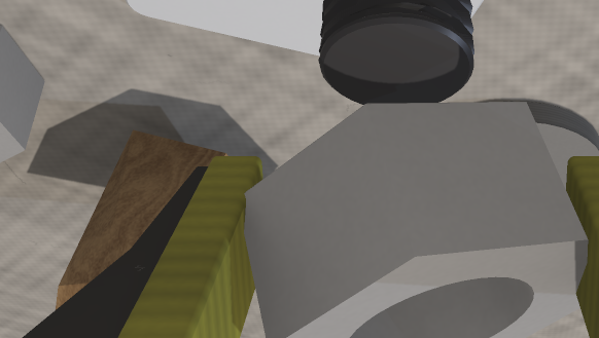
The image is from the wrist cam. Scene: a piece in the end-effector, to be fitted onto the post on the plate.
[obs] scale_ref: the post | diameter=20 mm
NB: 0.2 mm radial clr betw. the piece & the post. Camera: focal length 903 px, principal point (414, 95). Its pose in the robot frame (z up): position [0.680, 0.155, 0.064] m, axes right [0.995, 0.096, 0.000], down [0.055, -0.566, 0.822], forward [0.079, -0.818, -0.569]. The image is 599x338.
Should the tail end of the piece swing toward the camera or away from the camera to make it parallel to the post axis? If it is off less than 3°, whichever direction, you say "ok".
ok

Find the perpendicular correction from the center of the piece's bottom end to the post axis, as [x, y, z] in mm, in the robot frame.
[-0.1, 0.1, 0.0]

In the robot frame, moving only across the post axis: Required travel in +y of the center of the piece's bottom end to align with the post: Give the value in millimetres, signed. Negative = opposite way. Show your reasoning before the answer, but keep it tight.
Move right ≈ -0.1 mm, along [1.00, 0.07, 0.00]
Move away from the camera ≈ -0.1 mm, along [0.07, -1.00, 0.00]
y: -0.1 × 0.07 + -0.1 × -1.0 = 0.1 mm
So: 0.1

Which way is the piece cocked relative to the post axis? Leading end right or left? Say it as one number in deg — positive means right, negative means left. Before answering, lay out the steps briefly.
Leading end at (396, 187)
10 mm back along its center line: (421, 265)
If it were straight, that would be at (394, 268)
The difference has a component of 26.4 px right
At about 9.3 px/mm, that's 26.4 / 9.3 = 2.8 mm
Its tail end leans asin(2.8 / 10) = 16° that way, so its leading end points left
So: -16

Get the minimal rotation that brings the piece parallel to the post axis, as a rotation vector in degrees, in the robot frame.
[2, -16, 0]
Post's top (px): (396, 69)
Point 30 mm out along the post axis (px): (393, 298)
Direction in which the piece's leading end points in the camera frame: [-0.28, -0.79, 0.55]
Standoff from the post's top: 16.6 mm
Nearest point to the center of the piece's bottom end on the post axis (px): (395, 186)
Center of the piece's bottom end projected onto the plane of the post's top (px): (397, 69)
